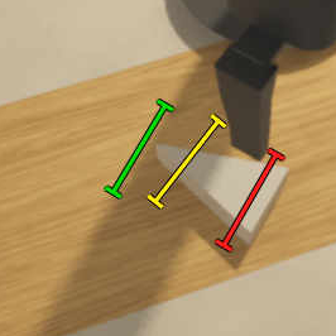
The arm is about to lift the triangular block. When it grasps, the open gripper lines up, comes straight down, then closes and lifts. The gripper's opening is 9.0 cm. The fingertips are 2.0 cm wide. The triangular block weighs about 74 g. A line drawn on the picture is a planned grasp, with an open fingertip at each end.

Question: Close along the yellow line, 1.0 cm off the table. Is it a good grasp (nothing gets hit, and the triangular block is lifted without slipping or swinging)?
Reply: Yes
